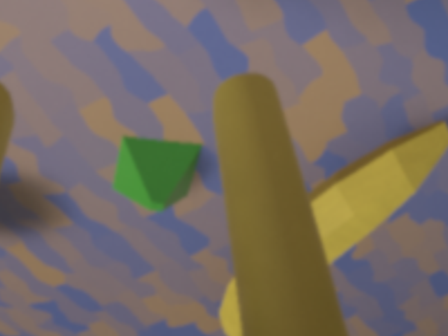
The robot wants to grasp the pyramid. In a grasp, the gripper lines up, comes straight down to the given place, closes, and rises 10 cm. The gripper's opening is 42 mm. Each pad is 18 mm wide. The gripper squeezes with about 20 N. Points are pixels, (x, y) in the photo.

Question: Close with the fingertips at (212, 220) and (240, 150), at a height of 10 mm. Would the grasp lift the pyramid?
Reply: No.
